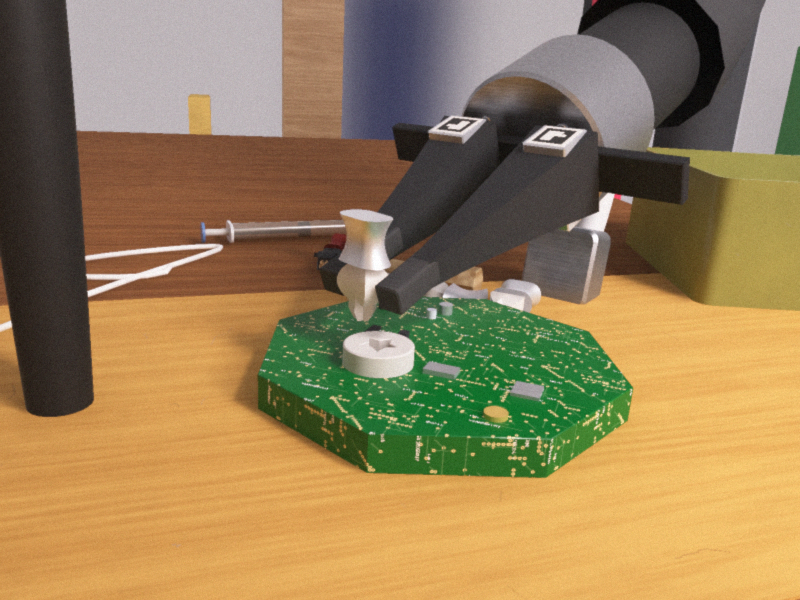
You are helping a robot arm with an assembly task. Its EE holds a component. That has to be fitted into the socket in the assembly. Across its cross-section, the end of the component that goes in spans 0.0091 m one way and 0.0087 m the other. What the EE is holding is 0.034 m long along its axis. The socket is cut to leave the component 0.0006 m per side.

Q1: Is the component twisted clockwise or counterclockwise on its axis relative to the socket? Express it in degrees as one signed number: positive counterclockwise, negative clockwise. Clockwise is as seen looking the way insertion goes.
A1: -27.5

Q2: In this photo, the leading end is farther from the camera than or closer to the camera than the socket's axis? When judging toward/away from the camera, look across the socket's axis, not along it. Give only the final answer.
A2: Farther

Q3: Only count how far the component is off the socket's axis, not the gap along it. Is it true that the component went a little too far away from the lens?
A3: Yes

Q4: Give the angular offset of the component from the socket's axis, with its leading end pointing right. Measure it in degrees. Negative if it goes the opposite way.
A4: 0.0
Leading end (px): (362, 318)
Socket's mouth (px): (378, 343)
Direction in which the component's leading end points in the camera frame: [-0.05, 0.95, 0.32]
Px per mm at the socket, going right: 3.2
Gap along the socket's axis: 3.6 mm
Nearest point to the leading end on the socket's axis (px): (379, 332)
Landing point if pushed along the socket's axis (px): (362, 329)
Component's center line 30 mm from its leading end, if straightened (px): (365, 228)
